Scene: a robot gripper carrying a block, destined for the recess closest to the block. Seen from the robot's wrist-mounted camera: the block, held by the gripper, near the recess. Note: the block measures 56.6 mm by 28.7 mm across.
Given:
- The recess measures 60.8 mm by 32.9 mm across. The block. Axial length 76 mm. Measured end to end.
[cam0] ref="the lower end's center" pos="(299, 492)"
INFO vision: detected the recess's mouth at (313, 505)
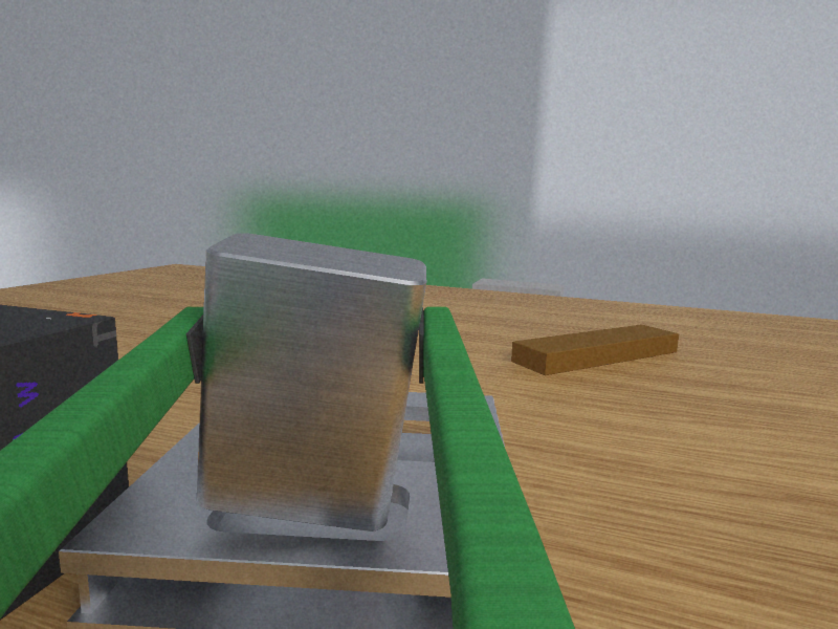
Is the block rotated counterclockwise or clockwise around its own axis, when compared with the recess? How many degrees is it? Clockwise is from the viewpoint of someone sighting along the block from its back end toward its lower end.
Counterclockwise, 2.9°

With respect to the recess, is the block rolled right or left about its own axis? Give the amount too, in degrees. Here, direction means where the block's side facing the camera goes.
Right, 2.9°

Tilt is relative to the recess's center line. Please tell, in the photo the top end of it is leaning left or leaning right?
right

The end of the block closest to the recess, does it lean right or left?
It leans left.

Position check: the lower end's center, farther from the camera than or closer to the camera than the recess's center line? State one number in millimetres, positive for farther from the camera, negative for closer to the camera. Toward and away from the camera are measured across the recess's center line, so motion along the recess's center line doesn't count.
-2

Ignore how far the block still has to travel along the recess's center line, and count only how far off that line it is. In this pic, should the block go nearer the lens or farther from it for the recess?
Farther

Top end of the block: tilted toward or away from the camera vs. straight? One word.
toward
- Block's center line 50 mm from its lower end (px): (314, 344)
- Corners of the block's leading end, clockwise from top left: (225, 456), (388, 478), (383, 533), (194, 508)
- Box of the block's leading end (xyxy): [194, 456, 388, 533]
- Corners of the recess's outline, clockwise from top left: (238, 475), (411, 485), (404, 542), (198, 530)
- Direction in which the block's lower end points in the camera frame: [-0.15, 0.94, 0.30]
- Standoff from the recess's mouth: 6 mm
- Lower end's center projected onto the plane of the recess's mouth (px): (299, 510)
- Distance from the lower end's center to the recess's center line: 5 mm
